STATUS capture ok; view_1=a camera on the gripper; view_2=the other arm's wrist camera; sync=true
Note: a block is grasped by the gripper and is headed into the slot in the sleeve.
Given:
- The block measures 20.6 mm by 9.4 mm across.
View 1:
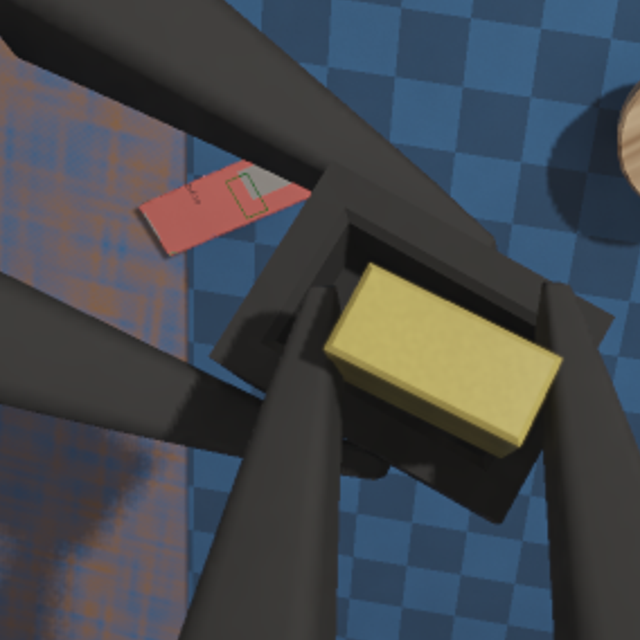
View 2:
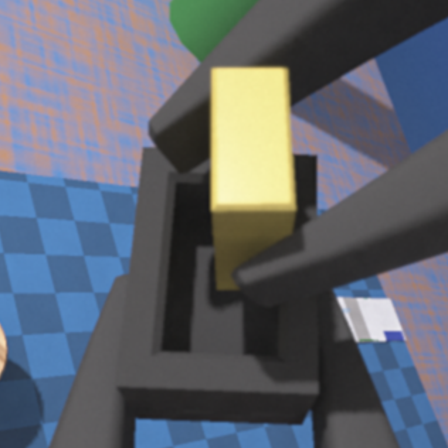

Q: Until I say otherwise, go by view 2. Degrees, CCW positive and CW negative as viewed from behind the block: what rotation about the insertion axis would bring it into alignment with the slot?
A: -3°
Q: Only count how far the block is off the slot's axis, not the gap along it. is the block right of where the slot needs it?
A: yes
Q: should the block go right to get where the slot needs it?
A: no
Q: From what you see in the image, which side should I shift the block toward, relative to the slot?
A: The left
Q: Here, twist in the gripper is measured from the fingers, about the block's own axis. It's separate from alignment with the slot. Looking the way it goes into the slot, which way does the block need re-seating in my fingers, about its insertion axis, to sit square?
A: Counterclockwise
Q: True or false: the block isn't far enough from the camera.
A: False
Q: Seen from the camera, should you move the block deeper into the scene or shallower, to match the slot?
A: Shallower
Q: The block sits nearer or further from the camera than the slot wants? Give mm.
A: Further, 5.1 mm.
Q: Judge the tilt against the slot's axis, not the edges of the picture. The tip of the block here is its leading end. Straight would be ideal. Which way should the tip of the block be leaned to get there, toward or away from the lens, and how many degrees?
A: Away from the lens, 2°
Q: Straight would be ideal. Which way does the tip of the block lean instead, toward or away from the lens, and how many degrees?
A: Toward the lens, 2°
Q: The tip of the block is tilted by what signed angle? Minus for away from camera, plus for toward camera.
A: +2°
